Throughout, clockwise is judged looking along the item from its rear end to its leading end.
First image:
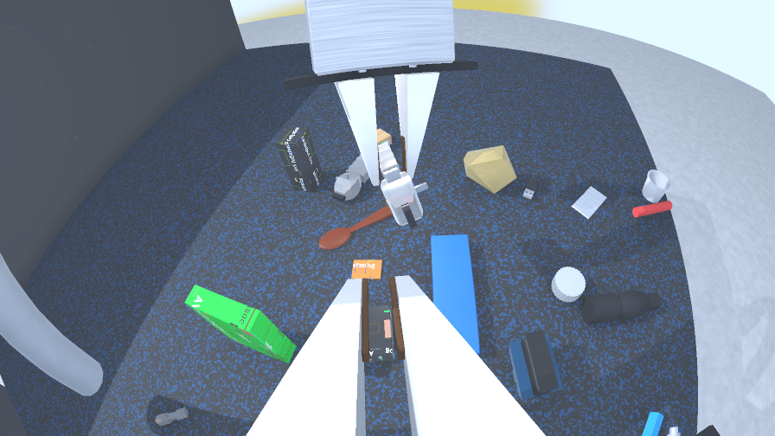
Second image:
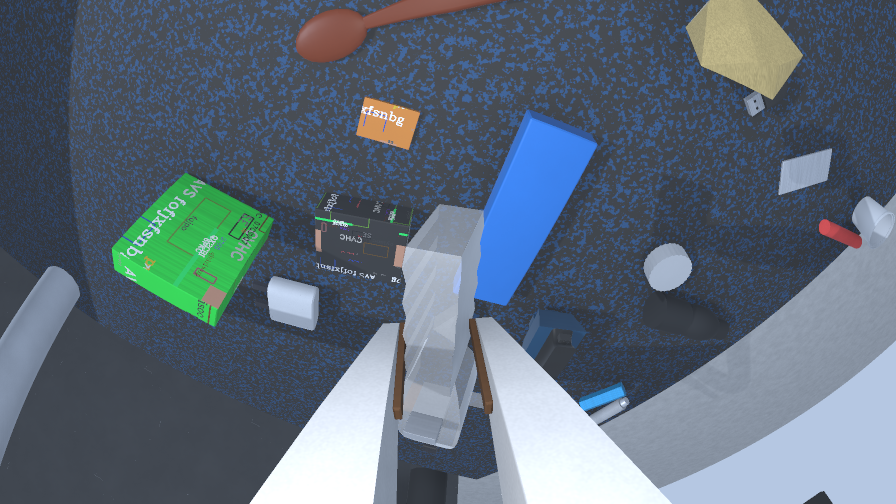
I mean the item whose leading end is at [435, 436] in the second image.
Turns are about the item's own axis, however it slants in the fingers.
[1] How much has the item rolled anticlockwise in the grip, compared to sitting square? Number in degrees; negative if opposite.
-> -18
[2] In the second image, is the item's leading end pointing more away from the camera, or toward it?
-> Away
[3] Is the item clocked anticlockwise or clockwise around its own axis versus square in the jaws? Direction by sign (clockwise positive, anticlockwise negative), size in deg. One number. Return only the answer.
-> +18
